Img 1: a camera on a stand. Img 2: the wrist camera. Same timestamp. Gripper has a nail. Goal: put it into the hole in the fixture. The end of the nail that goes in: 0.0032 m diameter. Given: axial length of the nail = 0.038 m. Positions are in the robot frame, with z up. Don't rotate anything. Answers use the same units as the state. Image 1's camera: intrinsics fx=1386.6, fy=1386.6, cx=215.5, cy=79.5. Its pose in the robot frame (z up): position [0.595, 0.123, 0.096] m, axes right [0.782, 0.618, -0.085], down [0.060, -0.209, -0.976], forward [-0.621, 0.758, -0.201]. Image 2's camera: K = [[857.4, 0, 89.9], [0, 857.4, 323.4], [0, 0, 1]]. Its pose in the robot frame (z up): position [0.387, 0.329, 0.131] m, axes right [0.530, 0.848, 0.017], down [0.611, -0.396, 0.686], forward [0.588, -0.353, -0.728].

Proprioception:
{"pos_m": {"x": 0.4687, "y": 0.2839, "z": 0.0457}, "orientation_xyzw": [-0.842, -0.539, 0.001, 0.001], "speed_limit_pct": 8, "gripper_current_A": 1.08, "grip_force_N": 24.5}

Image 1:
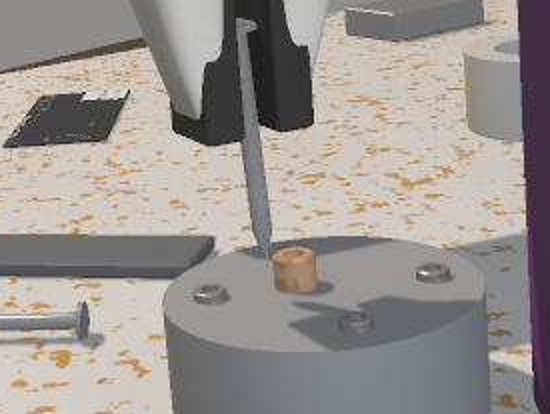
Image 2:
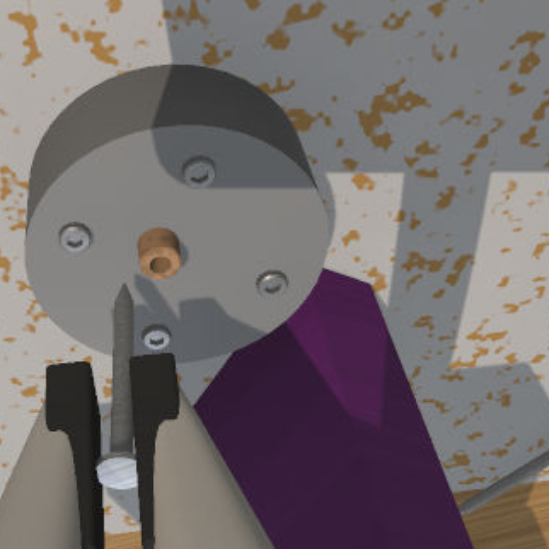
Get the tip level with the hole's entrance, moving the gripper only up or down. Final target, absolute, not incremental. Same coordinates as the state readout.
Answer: {"x": 0.4687, "y": 0.2839, "z": 0.0446}
